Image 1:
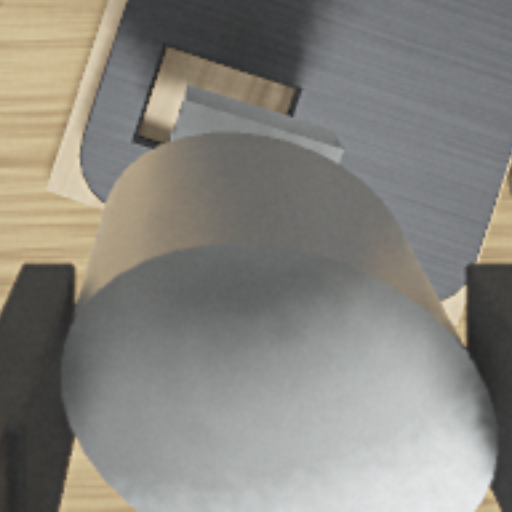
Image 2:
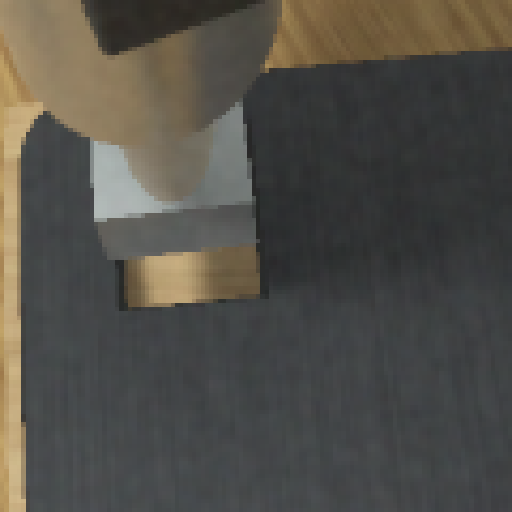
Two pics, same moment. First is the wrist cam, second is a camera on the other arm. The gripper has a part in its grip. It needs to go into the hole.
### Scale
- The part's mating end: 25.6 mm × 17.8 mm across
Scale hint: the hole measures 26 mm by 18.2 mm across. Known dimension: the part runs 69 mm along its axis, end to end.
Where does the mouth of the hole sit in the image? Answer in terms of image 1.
(217, 115)
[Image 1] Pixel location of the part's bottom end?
(244, 155)
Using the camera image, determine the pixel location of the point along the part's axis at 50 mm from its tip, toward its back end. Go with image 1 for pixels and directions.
(264, 304)
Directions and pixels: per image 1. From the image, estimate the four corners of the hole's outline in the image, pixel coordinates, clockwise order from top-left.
(167, 48), (296, 90), (267, 181), (137, 139)
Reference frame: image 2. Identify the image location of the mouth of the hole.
(186, 214)
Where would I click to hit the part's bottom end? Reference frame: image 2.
(175, 165)
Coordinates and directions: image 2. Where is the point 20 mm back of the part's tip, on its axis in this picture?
(157, 71)
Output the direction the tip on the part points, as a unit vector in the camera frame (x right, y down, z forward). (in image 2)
[0.02, 0.46, 0.89]
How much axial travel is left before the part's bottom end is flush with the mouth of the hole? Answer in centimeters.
2.0 cm
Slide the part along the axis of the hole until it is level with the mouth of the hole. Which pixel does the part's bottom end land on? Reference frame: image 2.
(189, 242)
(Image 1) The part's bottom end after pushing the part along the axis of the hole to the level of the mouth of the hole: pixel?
(239, 121)
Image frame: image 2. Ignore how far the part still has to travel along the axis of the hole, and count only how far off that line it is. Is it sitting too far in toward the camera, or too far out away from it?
Too far in toward the camera
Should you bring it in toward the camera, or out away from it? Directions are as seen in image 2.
Out away from it
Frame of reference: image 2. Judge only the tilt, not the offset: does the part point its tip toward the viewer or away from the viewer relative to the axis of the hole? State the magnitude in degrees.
0°
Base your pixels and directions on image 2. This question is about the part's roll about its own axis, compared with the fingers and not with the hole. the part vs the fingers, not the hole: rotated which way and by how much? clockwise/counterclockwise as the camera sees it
clockwise, 17°
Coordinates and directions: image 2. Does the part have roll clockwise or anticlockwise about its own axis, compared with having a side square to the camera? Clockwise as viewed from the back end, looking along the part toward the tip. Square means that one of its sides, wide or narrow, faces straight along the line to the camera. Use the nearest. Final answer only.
clockwise
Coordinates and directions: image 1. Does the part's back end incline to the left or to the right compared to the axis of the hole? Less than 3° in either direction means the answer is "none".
none
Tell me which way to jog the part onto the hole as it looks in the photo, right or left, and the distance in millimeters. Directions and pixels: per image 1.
Left, 4 millimeters
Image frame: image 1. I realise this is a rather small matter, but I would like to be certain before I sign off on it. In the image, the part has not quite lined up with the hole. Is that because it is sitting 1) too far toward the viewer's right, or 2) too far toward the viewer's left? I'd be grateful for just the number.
1
